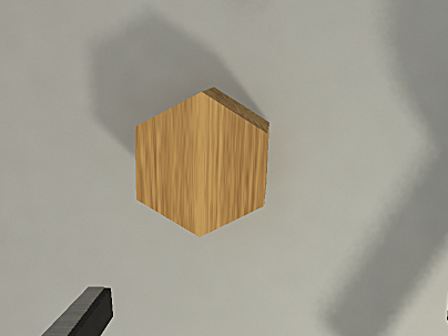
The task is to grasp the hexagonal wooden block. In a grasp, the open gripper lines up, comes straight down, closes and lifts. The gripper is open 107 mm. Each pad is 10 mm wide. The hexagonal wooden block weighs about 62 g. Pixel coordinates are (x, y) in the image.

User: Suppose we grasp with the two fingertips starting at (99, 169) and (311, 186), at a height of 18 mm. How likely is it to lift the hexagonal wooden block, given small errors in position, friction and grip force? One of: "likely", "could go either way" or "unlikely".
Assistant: likely
